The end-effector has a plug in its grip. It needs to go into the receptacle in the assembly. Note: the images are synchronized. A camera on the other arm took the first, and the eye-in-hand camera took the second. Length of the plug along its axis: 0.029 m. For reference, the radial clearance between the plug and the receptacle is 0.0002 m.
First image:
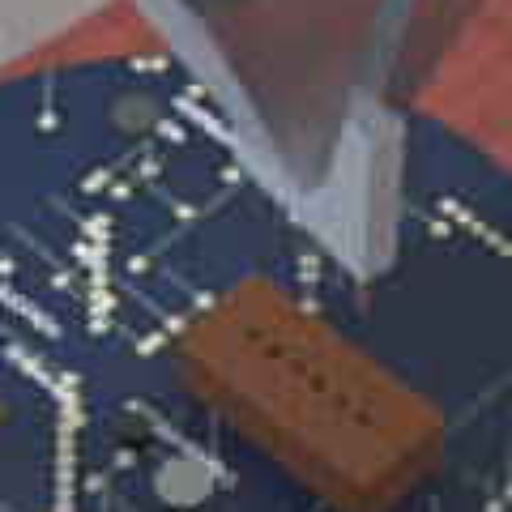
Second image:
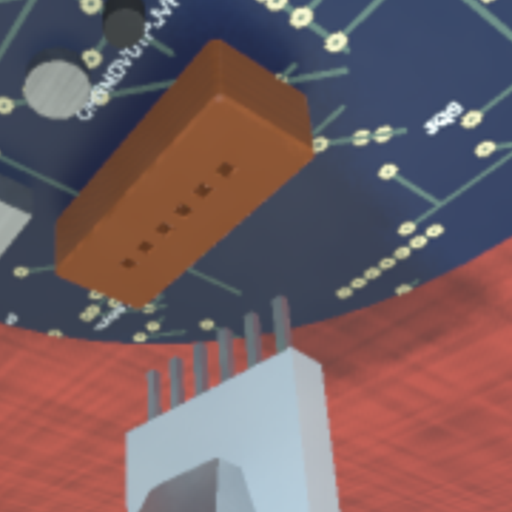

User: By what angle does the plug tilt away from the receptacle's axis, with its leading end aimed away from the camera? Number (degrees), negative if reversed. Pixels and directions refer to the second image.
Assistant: -1
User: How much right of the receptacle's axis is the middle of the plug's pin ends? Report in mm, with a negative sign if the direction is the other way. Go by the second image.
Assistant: 3
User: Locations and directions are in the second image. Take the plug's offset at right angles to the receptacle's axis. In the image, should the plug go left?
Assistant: Yes
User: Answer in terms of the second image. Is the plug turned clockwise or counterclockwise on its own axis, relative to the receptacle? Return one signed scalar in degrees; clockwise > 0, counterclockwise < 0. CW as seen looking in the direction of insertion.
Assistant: 7
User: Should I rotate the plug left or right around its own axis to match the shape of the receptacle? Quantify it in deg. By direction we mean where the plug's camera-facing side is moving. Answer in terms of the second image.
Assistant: Left, 7 degrees
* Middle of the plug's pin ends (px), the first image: (311, 257)
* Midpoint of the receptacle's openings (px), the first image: (309, 375)
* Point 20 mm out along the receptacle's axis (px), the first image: (308, 259)
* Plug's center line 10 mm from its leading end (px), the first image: (314, 195)
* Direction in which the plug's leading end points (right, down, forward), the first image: [0.00, 0.44, 0.90]
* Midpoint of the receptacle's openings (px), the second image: (173, 221)
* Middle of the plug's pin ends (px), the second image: (212, 338)
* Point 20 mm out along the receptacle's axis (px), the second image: (180, 369)
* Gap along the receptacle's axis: 16 mm
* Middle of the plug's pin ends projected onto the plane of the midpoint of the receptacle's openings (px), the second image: (203, 219)
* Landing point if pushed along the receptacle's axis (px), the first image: (312, 351)
